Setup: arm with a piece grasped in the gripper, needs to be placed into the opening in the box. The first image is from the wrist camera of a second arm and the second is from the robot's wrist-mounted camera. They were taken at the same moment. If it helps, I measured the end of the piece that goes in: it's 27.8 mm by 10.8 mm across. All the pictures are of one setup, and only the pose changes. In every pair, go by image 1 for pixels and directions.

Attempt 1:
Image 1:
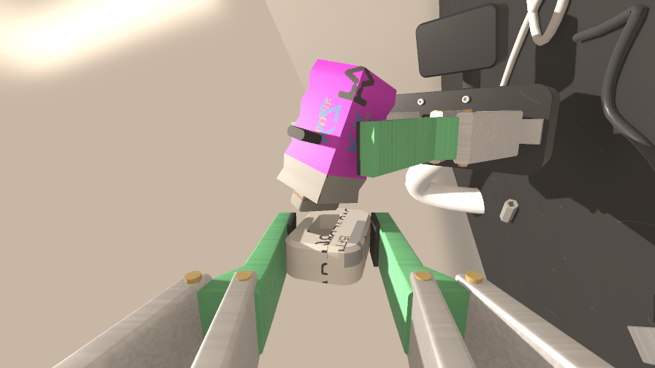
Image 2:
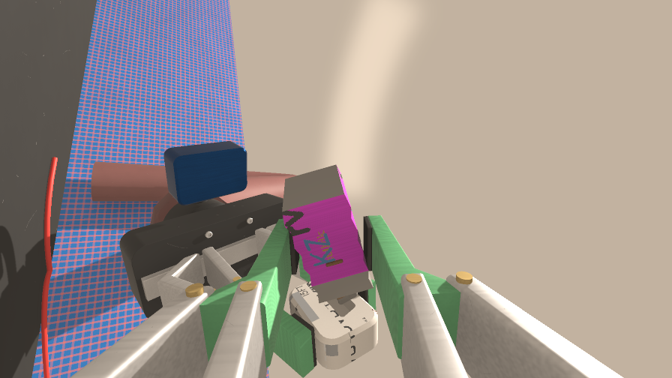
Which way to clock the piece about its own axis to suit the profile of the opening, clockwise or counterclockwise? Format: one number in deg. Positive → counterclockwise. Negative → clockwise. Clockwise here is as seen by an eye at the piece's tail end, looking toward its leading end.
27
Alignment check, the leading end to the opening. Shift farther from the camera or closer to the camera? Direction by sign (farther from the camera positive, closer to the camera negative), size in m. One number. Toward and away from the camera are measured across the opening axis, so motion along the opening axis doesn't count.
-0.0024
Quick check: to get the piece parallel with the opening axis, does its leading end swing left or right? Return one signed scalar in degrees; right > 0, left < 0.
19
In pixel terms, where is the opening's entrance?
(324, 223)
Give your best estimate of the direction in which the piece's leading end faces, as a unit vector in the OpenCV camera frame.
[-0.33, 0.93, 0.18]
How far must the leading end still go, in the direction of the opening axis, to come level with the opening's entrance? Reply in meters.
0.0080 m

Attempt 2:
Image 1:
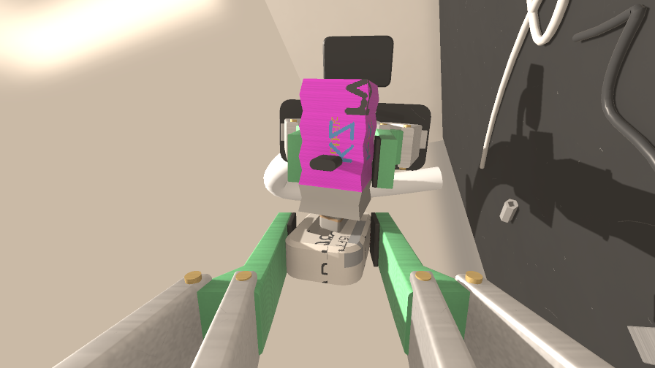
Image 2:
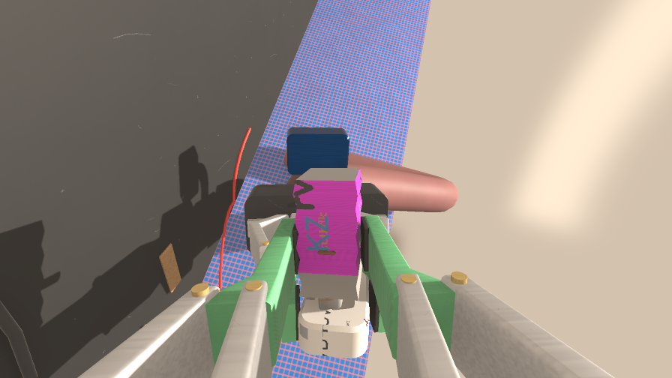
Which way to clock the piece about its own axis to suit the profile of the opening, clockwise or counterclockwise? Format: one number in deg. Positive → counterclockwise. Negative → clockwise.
3
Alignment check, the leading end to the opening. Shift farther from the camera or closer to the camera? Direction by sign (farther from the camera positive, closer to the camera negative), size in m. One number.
-0.0017
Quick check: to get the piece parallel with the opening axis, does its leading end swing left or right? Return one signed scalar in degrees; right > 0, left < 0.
2
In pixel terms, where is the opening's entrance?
(324, 223)
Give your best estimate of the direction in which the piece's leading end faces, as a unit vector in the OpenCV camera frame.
[-0.04, 0.97, 0.25]
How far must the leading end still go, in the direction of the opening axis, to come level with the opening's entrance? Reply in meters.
0.0010 m

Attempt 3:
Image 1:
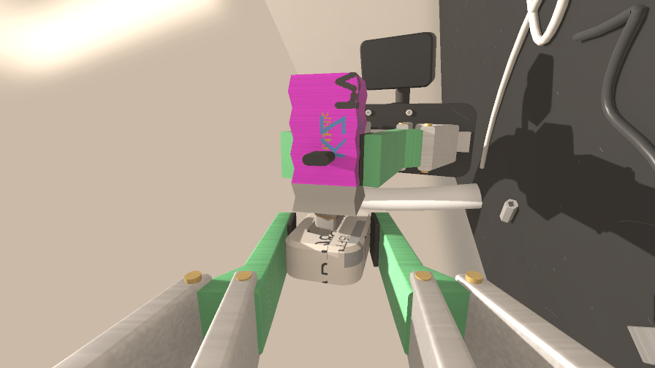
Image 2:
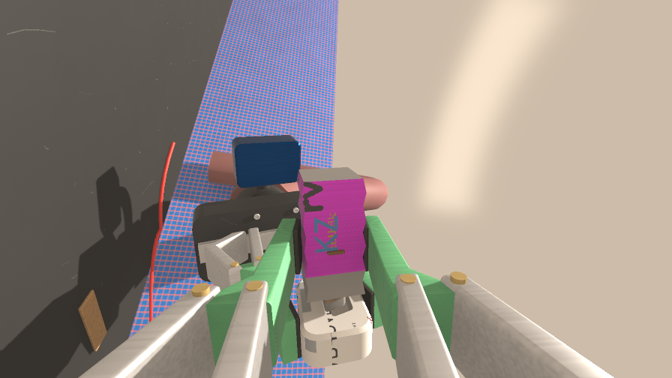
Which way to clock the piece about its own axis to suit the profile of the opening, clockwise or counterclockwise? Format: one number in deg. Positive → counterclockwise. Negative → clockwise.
-1
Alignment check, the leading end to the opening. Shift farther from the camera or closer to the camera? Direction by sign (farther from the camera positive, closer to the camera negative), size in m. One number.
0.0008
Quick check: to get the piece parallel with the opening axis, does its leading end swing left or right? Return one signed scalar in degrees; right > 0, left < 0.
0
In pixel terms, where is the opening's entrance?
(324, 223)
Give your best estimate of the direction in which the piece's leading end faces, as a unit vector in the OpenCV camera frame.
[0.00, 0.98, 0.22]
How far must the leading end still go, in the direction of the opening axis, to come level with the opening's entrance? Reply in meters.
0.0025 m

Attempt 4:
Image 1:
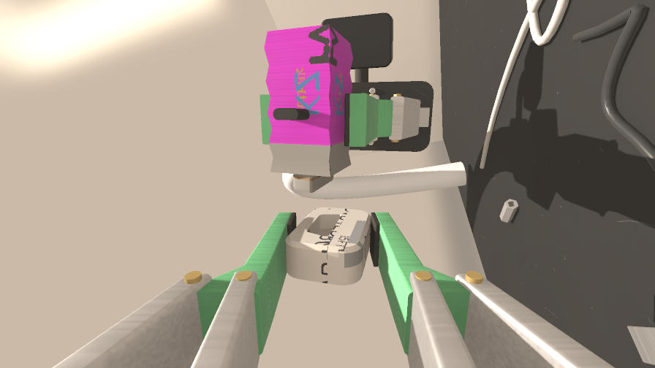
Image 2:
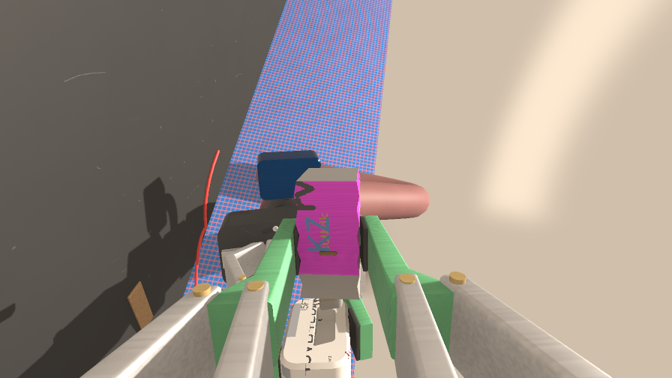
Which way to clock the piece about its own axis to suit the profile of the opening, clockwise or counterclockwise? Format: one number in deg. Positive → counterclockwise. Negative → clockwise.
5
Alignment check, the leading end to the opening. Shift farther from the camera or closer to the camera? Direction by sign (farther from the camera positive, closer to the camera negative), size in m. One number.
-0.0015
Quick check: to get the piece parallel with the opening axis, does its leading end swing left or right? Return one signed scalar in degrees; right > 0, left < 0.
0
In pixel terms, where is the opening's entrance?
(324, 223)
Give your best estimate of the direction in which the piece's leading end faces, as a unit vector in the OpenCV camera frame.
[0.00, 0.98, 0.22]
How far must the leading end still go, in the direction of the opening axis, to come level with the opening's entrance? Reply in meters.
0.0191 m
